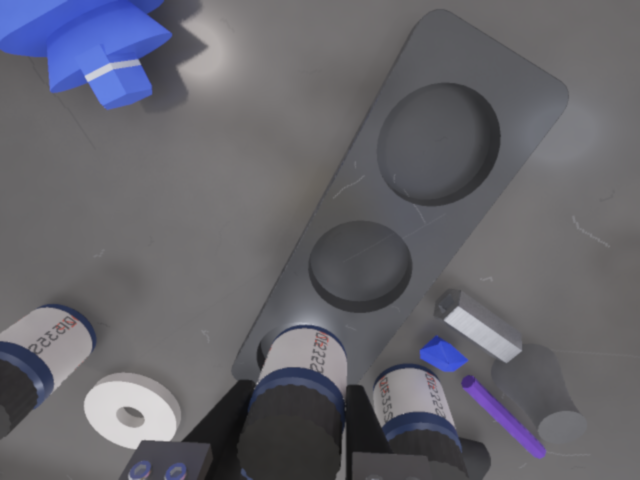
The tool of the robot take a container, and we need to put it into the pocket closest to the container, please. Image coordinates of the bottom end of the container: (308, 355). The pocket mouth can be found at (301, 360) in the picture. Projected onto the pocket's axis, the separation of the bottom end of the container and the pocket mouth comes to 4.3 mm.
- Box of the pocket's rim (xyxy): [256, 322, 346, 394]
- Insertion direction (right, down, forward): [0.07, -0.38, 0.92]
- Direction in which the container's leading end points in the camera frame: [0.09, -0.30, 0.95]
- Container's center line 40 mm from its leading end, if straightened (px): (295, 445)
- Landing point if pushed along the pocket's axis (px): (309, 348)
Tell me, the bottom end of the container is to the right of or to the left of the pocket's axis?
Right
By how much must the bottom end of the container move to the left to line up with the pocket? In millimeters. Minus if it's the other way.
+2.8
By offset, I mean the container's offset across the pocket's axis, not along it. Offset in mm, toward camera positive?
6.9 mm
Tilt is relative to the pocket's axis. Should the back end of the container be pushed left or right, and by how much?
Right, 2°
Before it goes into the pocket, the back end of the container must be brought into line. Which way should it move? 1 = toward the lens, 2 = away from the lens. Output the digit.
2
